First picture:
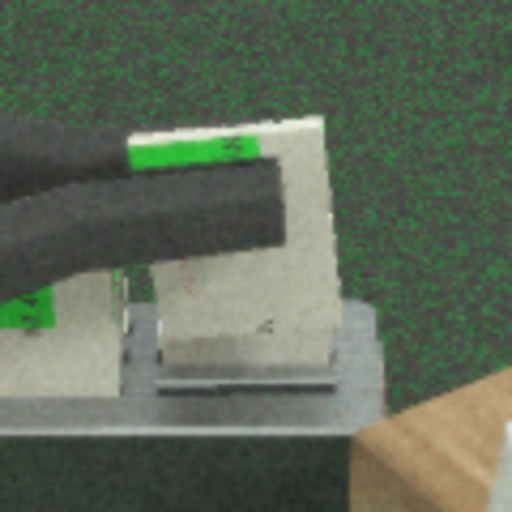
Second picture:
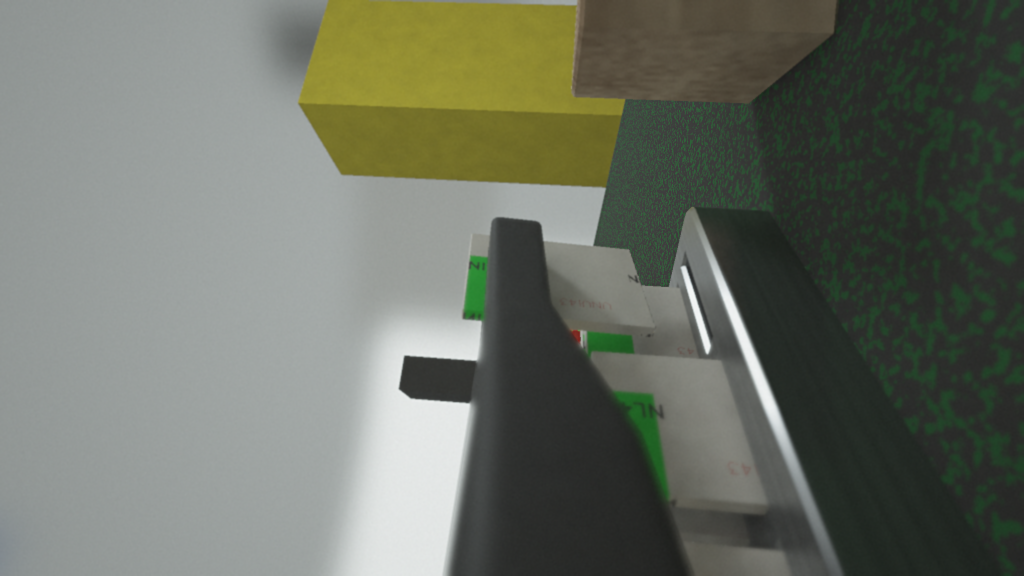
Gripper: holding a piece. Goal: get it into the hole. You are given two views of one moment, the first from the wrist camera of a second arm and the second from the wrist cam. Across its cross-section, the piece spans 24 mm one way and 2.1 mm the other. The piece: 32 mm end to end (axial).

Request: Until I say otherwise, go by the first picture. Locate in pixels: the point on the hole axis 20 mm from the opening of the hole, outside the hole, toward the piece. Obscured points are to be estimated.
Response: [243, 263]

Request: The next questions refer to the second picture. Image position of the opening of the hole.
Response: [695, 297]

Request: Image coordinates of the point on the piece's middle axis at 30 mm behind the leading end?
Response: [477, 273]

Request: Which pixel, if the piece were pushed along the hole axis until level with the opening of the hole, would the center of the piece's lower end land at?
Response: [694, 292]

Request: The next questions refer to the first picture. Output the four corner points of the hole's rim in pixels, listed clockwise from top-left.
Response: [157, 381], [334, 380], [335, 392], [156, 393]

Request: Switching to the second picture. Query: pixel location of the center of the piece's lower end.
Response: [640, 289]

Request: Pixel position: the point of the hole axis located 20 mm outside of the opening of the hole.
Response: [584, 290]

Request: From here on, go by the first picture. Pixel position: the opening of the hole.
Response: [245, 387]

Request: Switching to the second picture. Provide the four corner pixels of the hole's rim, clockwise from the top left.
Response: [685, 254], [711, 336], [707, 349], [682, 266]

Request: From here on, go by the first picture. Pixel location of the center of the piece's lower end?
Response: [253, 329]

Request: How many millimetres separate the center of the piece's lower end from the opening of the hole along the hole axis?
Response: 10 mm

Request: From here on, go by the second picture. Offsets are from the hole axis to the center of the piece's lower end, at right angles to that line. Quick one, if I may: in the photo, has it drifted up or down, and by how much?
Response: Up, 1 mm

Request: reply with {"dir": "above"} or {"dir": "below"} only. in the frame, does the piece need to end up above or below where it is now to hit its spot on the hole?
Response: {"dir": "below"}

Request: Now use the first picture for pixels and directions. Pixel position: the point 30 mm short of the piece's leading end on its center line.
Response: [226, 143]

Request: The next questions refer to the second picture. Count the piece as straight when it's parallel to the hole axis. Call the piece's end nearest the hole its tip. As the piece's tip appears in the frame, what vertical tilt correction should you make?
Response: Tip tilted up

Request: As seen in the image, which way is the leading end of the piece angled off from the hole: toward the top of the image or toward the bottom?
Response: bottom

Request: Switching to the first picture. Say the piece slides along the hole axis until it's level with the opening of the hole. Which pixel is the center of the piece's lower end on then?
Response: [253, 387]

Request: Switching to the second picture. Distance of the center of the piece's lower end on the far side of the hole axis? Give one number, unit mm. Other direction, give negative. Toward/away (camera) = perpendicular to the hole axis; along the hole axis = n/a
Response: 1

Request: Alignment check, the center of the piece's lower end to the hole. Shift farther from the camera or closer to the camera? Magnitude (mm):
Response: closer, 1 mm

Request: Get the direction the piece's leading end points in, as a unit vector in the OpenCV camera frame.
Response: [0.99, 0.10, 0.07]

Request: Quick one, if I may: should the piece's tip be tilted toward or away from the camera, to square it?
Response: Toward

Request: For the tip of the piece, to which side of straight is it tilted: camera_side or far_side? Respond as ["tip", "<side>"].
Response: ["tip", "far_side"]

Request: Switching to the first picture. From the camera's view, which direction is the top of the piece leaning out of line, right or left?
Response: Left
